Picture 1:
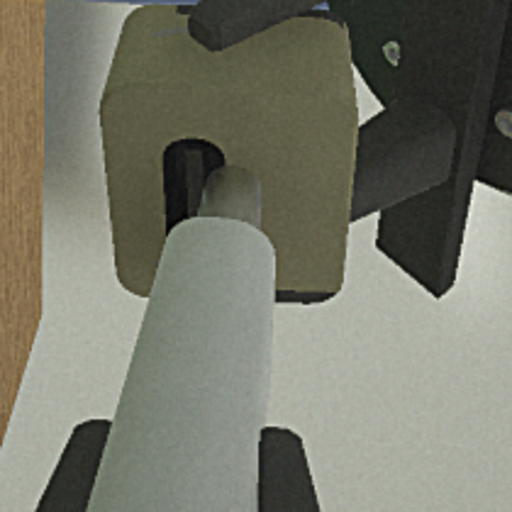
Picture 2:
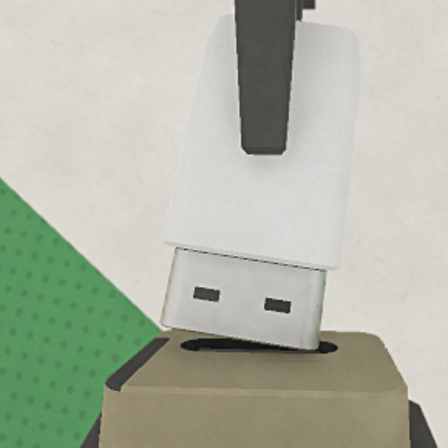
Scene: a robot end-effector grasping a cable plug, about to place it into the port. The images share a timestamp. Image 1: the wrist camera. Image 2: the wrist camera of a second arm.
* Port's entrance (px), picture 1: (195, 210)
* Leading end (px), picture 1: (233, 242)
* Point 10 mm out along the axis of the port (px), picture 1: (186, 281)
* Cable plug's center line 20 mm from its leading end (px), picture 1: (205, 390)
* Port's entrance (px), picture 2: (259, 345)
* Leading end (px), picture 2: (238, 335)
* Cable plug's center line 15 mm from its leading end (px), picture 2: (256, 225)
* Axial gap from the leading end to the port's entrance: 2.4 mm
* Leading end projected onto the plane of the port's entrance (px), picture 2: (237, 354)
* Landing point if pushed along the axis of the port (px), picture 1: (234, 226)
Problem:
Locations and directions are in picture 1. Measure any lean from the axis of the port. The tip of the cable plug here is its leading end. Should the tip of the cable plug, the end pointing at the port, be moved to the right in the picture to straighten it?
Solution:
No
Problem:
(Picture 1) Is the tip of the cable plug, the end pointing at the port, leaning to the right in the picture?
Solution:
Yes
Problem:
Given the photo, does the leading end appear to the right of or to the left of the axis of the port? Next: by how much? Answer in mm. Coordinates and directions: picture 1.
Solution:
4.9 mm right
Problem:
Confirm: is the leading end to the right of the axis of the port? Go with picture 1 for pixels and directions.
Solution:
Yes
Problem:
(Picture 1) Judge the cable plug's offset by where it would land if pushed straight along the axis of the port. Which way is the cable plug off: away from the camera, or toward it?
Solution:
away
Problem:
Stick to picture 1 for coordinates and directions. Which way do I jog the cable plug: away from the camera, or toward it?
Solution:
toward
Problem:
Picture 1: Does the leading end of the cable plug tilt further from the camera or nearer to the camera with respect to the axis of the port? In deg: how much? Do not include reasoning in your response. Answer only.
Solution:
7° further
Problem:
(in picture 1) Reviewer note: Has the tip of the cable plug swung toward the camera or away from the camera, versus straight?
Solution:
The tip has swung 7° away from the camera.
